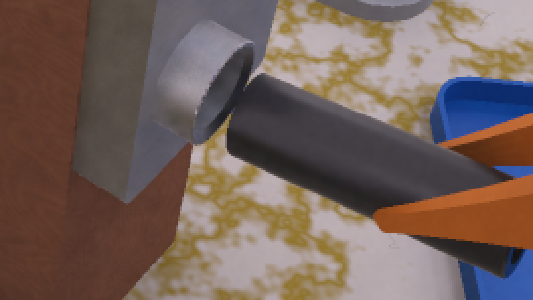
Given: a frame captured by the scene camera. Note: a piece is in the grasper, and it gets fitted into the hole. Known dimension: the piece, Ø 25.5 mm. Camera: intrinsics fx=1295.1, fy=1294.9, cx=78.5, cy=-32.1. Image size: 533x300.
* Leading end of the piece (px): (249, 114)
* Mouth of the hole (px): (224, 94)
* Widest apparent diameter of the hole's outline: 93 px
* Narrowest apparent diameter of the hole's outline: 26 px
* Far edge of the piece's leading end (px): (262, 121)
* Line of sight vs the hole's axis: 74 degrees
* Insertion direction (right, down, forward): [-0.80, -0.44, 0.41]
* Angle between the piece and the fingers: 36 degrees
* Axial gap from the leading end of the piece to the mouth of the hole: 6.2 mm
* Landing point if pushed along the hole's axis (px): (230, 104)
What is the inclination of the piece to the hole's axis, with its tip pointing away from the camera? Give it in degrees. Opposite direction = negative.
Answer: 6
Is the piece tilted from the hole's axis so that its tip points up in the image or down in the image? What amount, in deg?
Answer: 6 degrees down
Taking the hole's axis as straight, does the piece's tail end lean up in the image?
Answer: Yes
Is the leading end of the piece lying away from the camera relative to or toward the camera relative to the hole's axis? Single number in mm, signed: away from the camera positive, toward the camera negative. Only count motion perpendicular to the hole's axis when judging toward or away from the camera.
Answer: 10.8
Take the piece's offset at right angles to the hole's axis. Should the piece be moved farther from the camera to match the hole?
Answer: No
